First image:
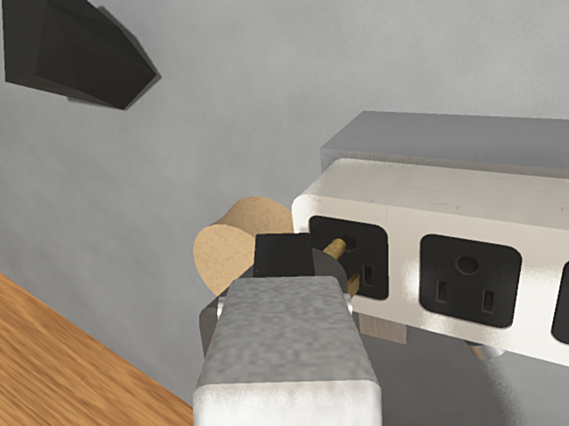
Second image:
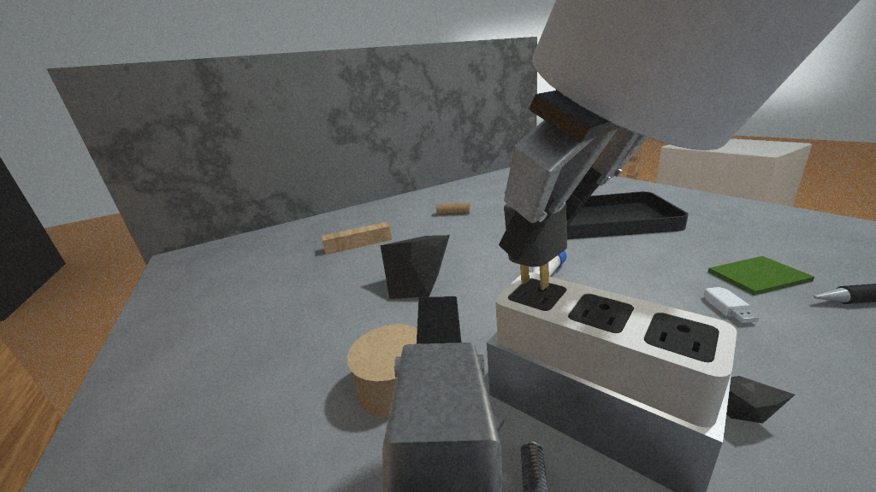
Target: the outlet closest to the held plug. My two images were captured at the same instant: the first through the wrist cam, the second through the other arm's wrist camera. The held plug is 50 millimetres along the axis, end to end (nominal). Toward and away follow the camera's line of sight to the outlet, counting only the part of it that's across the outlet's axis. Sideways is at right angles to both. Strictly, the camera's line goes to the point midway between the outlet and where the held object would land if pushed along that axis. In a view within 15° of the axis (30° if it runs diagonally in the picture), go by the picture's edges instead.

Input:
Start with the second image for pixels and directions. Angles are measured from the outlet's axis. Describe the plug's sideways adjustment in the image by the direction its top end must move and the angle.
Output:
Right, 4°

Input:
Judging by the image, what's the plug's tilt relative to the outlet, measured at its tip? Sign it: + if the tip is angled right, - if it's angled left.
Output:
4°

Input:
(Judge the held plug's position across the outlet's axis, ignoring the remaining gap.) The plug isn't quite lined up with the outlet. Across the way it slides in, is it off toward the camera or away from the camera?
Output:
away

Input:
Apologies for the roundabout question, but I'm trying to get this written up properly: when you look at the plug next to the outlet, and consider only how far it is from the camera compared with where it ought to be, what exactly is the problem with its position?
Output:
It's too far from the camera

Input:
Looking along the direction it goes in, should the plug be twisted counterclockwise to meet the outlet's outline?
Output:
Yes.

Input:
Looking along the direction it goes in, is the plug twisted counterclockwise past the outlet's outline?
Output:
No.

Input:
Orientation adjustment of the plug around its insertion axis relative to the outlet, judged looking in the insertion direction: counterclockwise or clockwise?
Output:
counterclockwise

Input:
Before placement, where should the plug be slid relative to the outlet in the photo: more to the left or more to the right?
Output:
It should be slid more to the left.

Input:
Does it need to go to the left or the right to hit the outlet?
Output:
left

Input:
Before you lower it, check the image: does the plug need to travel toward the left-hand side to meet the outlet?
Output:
Yes

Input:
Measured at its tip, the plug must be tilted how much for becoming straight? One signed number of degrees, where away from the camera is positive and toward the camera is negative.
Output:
+2°
